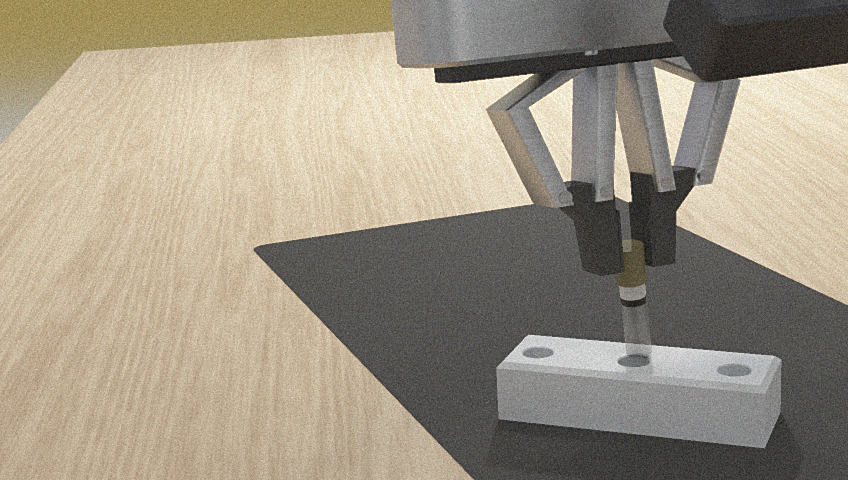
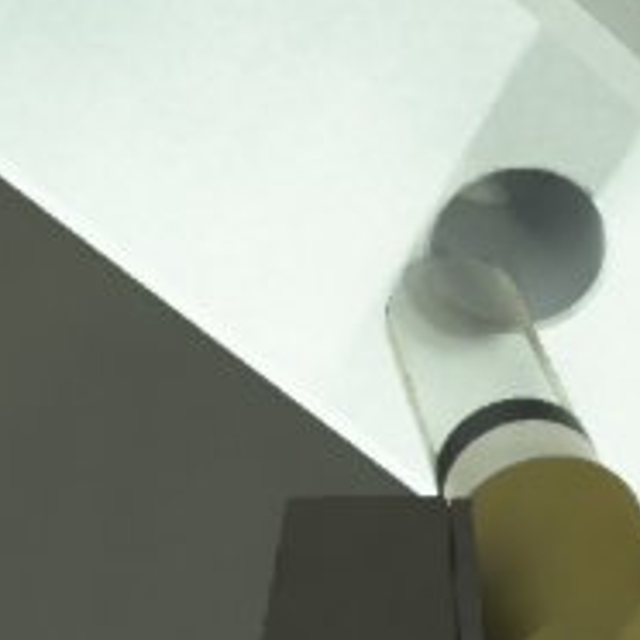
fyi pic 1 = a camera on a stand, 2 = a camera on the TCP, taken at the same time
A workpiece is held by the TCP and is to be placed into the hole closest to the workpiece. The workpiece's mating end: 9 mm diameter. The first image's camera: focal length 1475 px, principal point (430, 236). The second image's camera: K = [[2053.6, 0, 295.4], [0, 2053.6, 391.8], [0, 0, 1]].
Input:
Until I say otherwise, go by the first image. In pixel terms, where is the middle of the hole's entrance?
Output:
(633, 360)
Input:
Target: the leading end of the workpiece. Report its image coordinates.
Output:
(639, 353)
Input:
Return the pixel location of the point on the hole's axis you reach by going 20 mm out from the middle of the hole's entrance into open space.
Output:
(632, 307)
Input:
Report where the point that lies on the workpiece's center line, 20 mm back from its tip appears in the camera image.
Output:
(633, 302)
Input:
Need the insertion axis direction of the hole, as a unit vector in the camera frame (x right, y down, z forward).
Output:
[0.05, 0.96, 0.28]
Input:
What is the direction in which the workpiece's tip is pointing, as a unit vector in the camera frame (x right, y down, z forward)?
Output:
[0.15, 0.92, 0.37]
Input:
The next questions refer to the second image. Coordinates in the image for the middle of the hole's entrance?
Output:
(518, 251)
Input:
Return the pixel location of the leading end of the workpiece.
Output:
(449, 312)
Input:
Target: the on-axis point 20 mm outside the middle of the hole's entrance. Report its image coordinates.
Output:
(547, 418)
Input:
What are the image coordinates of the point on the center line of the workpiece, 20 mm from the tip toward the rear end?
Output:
(512, 464)
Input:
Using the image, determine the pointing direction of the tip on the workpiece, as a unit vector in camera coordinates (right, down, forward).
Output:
[-0.11, -0.46, 0.88]
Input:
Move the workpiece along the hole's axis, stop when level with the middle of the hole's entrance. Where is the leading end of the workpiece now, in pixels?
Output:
(449, 306)
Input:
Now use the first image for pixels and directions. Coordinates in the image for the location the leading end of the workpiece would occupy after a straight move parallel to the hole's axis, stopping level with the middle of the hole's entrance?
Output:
(639, 355)
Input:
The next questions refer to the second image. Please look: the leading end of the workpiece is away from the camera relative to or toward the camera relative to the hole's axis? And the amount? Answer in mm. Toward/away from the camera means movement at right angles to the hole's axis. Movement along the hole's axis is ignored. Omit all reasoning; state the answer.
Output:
away, 3.3 mm
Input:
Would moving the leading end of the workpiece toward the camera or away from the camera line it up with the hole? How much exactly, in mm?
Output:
toward, 3.3 mm
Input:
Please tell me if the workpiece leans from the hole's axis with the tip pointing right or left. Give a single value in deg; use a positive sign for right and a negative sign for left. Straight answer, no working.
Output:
-8
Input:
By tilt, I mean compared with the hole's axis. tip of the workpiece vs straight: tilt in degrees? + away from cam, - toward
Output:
+3°
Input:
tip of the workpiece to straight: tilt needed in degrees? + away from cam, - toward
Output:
-3°
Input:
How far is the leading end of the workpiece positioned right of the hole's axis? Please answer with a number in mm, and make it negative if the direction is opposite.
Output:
-4.9
